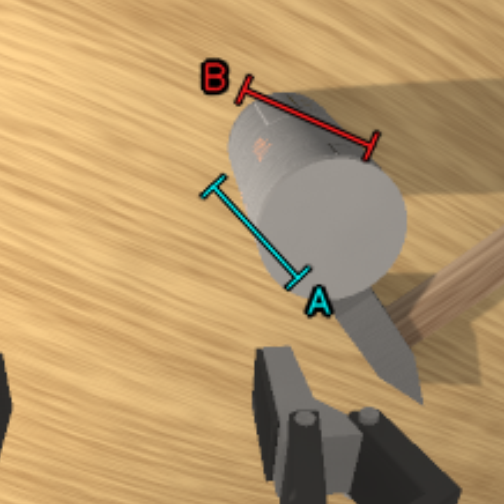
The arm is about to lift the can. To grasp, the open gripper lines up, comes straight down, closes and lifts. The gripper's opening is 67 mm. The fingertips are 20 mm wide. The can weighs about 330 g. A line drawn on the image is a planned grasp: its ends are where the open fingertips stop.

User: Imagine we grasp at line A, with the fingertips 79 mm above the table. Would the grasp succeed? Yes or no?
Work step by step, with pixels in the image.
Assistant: Open fingertips: [213, 186] and [297, 277]
Way in: clear.
The fingers overlap it by 43 mm from their tips.
They meet a corner or a slope.
That's too steep for friction to hold.
Answer: No
